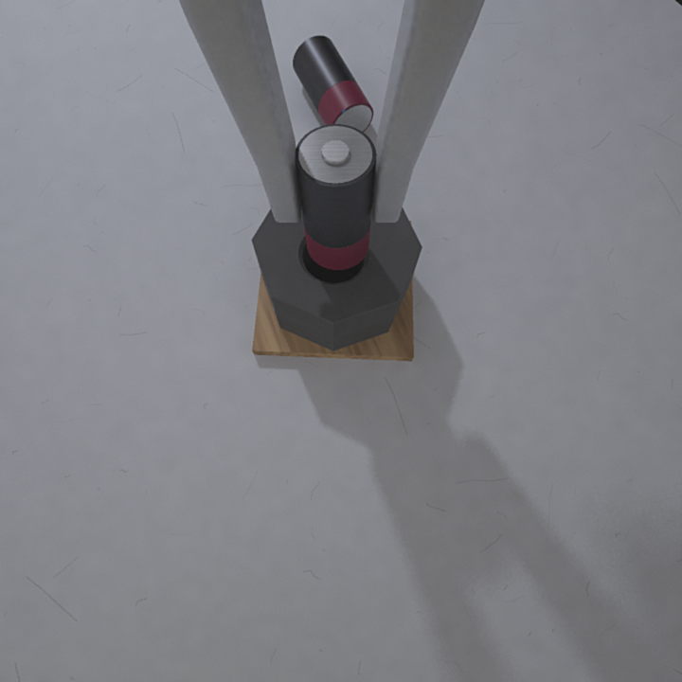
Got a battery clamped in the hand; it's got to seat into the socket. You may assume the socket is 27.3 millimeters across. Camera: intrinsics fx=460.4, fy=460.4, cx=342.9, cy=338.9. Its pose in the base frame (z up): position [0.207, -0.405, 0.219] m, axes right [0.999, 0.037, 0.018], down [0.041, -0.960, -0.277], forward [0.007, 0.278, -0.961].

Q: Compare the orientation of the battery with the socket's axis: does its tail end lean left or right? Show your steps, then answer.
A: Tip at (338, 243)
50 mm back along its center line: (335, 153)
If it were straight, that would be at (339, 156)
The difference has a component of 4.2 px left
At about 3.16 px/mm, that's 4.2 / 3.16 = 1.3 mm
Its tail end leans asin(1.3 / 50) = 1° that way, so its tip points right
So: Left

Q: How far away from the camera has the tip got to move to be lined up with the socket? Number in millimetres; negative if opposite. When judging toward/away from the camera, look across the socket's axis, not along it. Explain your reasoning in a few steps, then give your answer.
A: Tip at (338, 243), socket at (334, 253)
Gap along the axis ≈ 6.7 mm
Pushed straight in, it lands at (337, 251)
Its miss has a component of 1.3 px away from the camera
Scale that way ≈ 2.02 px/mm
Offset = 1.3 / 2.02 = 0.6 mm
So: -0.6

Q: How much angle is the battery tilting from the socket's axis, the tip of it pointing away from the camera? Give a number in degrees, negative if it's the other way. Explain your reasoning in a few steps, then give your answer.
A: Tip at (338, 243)
50 mm back along its center line: (335, 153)
If it were straight, that would be at (339, 156)
The difference has a component of 3.1 px away from the camera
At about 2.51 px/mm, that's 3.1 / 2.51 = 1.2 mm
Its tail end leans asin(1.2 / 50) = 1° that way, so its tip points towards the camera
So: -1

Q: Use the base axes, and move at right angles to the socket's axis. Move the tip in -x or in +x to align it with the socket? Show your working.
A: Move right ≈ -1.6 mm, along [1.00, 0.03, 0.00]
Move away from the camera ≈ -0.6 mm, along [-0.03, 1.00, -0.08]
x: -1.6 × 1.0 + -0.6 × -0.03 = -1.6 mm
So: -x

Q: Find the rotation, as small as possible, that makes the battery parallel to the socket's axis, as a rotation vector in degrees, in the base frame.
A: [1, 2, 0]

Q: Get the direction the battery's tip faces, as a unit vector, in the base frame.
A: [0.03, -0.10, -0.99]

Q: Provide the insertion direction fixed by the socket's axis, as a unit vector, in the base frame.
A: [0.00, -0.08, -1.00]

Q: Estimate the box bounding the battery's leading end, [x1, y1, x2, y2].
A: [307, 218, 368, 270]

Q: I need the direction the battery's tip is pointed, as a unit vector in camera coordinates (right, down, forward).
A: [0.01, 0.38, 0.93]

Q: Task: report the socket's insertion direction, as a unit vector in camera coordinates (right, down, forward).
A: [-0.02, 0.35, 0.94]
